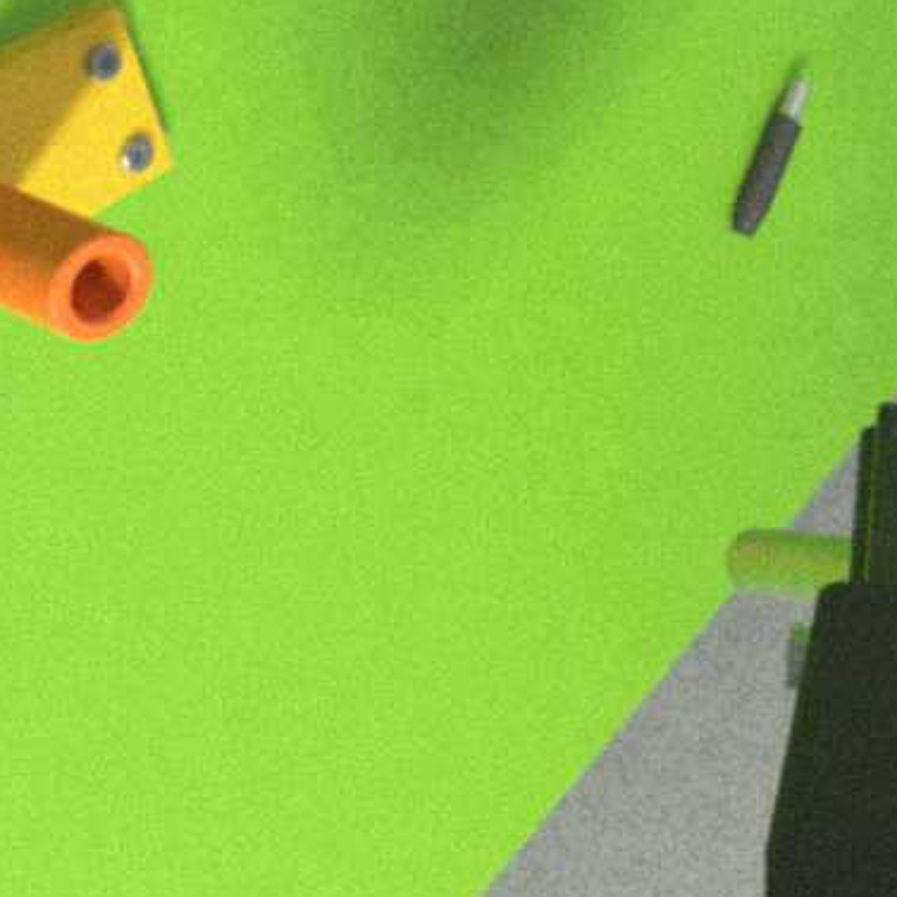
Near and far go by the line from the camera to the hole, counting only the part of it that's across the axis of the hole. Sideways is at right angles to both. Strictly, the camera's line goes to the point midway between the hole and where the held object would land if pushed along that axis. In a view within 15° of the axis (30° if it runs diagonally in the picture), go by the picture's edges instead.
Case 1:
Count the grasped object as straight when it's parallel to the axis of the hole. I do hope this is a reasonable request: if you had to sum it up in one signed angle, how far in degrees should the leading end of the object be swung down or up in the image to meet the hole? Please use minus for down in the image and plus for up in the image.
+11°

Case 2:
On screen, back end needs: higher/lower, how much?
Lower, 11°

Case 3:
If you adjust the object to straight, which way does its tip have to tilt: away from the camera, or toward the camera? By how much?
Toward the camera, 27 degrees

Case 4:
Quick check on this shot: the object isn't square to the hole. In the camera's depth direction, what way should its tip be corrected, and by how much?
Toward the camera, 27°

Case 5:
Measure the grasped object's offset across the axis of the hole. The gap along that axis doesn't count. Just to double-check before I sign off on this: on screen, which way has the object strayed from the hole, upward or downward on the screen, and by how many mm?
Upward, 1 mm

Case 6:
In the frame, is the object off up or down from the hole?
up
